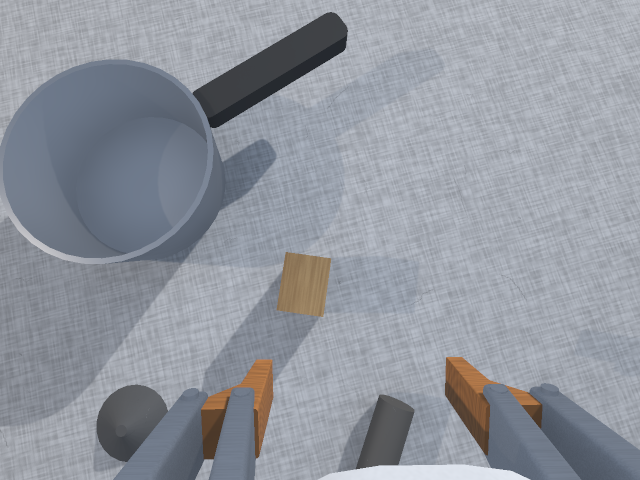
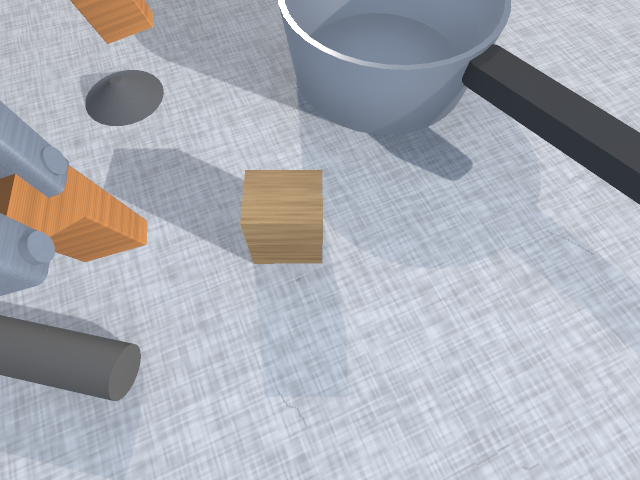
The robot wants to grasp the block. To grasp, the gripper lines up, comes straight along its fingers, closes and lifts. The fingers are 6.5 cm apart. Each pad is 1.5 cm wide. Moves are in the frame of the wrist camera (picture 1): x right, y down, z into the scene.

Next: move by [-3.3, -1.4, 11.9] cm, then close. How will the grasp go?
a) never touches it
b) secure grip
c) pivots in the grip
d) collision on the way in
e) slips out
b

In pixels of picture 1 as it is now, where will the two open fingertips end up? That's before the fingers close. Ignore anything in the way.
[250, 292] and [339, 291]

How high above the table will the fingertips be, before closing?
0.8 cm

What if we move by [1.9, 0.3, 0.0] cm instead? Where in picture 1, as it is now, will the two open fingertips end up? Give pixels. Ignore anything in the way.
[322, 387] and [495, 385]

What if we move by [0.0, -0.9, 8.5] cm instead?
[291, 309] and [395, 308]
